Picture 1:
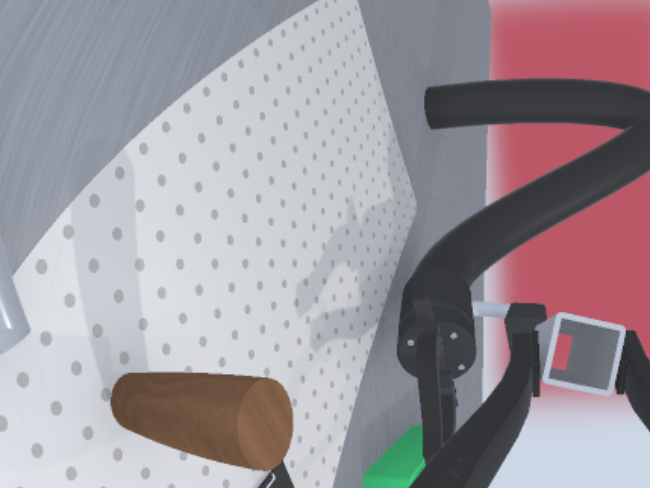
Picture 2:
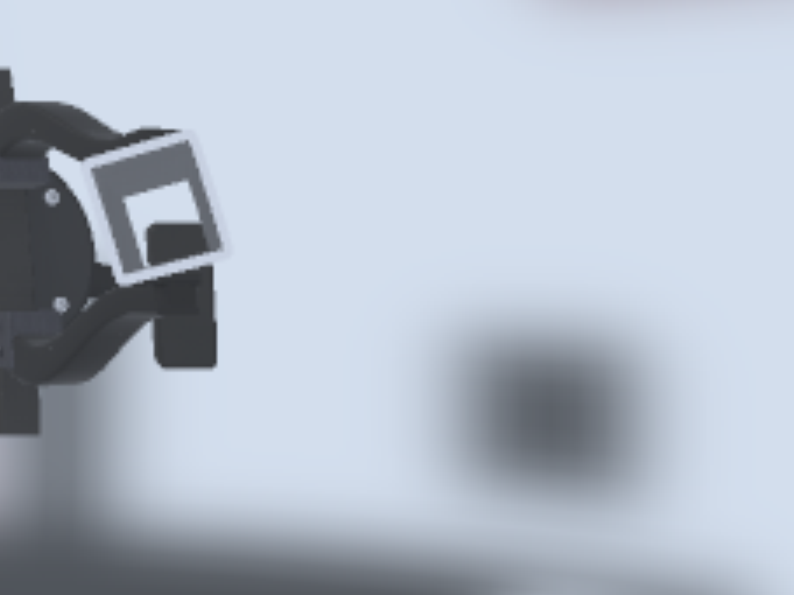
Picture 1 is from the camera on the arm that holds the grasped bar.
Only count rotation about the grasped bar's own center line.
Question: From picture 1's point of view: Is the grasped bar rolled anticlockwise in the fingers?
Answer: No
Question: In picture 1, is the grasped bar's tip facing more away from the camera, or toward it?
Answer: Away
